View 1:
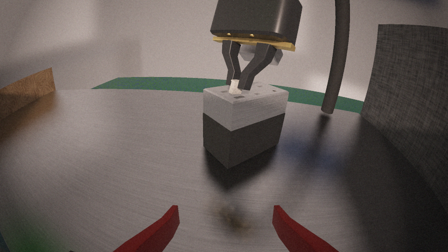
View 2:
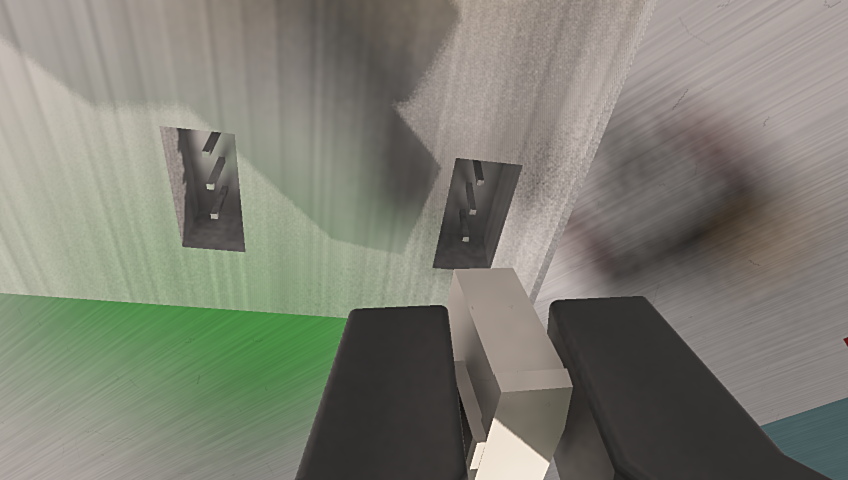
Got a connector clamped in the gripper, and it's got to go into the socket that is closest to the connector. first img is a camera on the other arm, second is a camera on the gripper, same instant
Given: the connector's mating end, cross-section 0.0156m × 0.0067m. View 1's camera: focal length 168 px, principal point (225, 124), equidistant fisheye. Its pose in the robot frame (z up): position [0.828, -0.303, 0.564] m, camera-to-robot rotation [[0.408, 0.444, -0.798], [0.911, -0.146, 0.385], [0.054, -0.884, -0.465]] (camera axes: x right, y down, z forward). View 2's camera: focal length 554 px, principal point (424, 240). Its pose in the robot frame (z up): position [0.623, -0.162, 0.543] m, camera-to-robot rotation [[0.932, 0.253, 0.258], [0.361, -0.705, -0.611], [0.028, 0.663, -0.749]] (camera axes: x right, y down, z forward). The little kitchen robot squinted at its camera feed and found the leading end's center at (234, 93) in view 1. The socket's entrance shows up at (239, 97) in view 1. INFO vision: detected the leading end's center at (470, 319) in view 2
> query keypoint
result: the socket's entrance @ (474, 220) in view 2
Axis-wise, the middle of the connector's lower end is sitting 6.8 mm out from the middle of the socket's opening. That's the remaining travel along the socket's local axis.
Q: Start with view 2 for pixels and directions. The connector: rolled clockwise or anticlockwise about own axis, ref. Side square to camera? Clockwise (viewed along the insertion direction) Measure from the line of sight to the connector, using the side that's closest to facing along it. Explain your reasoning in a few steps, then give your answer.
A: Across its leading end, its midline runs from (442, 321) to (498, 318)
Square to the camera, that would run from (443, 329) to (498, 309)
So it's rolled about 25° clockwise
Answer: clockwise
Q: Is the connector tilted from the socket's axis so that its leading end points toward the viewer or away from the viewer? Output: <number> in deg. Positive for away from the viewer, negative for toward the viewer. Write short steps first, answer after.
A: If it were straight, the connector would be seen about 50° from end-on
It's seen about 47° from end-on
Its back end leans 50 - 47 = 3° toward the viewer, so its leading end points away from the viewer
Answer: 3
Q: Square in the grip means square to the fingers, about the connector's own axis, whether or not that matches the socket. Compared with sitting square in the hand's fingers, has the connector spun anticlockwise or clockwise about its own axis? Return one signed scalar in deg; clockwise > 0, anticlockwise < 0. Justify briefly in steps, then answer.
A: Across its leading end, its midline runs from (442, 321) to (498, 318)
Square in the fingers, that would run from (442, 324) to (498, 315)
So it's rolled about 9° clockwise
Answer: 9
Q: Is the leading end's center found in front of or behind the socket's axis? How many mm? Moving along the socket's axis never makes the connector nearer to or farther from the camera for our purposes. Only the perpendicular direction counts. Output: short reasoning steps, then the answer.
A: View 2: leading end at (470, 319), socket at (474, 220)
View 1: leading end at (234, 93), socket at (239, 97)
Let g be the gap along the axis, d the offset away from view 2's camera, and s the offset to the right in view 2
s ≈ -1.9 mm
In view 2 it looks 11.3 mm out along the axis: 0.64 g + 0.77 d + 0.02 s = 11.3
In view 1 it looks 4.3 mm out along the axis: 0.95 g - 0.27 d - 0.16 s = 4.3
Solving: g = 6.8 mm, d = 9.1 mm
Answer: behind, 9.1 mm
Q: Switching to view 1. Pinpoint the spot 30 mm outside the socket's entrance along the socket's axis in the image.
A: (241, 75)
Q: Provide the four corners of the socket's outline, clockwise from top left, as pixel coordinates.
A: (233, 97), (242, 95), (245, 97), (236, 98)
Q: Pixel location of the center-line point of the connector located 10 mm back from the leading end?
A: (236, 86)
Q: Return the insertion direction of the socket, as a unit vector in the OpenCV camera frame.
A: [-0.05, 0.88, 0.46]
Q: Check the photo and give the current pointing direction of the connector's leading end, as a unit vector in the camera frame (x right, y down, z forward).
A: [-0.24, 0.84, 0.49]
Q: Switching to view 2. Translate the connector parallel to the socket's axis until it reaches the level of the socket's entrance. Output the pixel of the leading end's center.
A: (465, 278)
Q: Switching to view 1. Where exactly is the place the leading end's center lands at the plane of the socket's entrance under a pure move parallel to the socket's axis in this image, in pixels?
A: (234, 98)
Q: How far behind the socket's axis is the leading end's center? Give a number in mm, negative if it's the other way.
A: -6.9
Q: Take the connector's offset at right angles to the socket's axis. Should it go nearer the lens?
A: No
